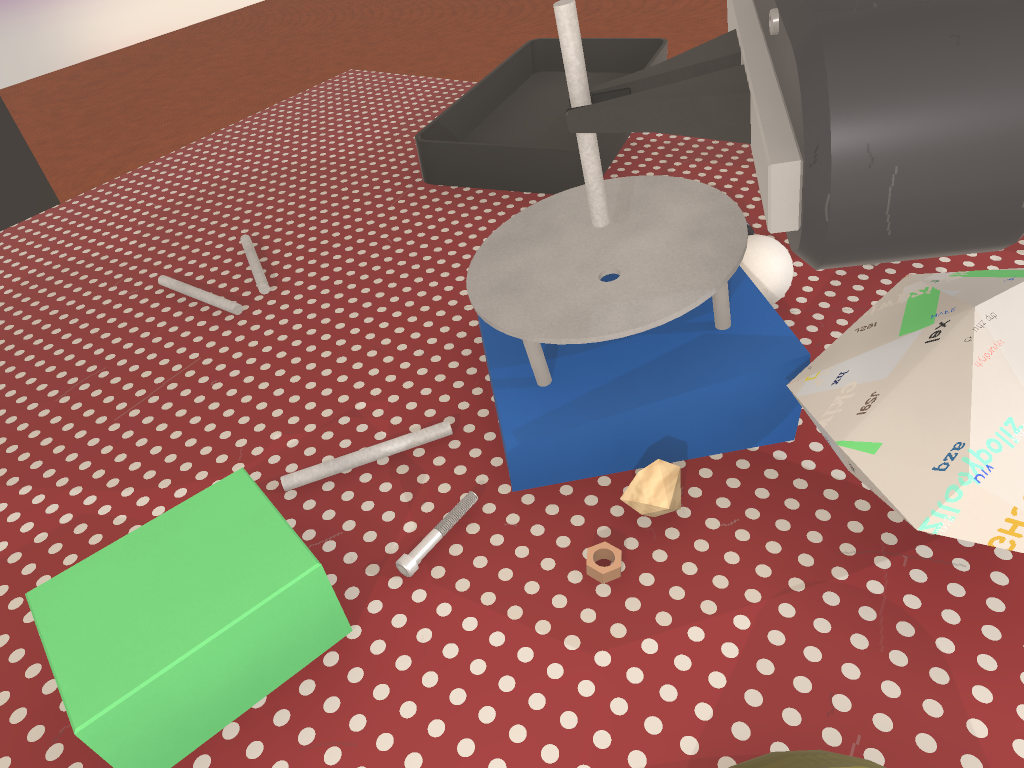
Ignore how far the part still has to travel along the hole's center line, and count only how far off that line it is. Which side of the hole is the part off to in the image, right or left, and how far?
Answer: Right, 1 mm

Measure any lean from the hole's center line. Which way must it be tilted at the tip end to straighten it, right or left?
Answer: right

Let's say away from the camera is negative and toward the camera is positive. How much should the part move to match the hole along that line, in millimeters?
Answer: +1 mm

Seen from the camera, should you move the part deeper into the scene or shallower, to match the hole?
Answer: Shallower
